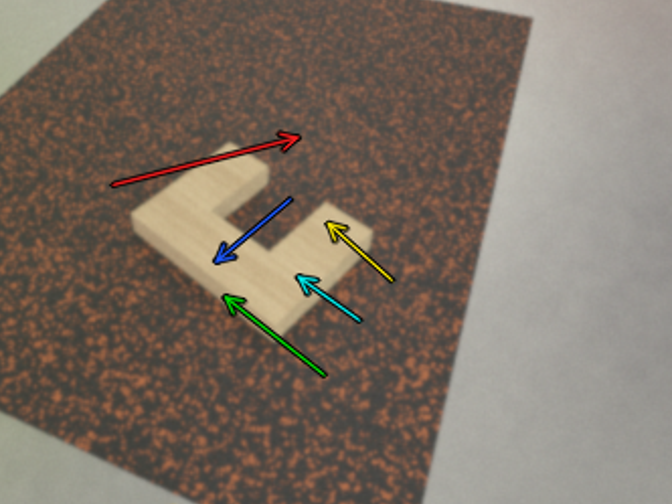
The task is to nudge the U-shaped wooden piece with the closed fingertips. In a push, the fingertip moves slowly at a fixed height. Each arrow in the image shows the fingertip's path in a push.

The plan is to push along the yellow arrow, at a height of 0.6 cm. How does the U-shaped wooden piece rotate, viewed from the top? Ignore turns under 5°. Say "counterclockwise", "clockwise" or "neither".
counterclockwise
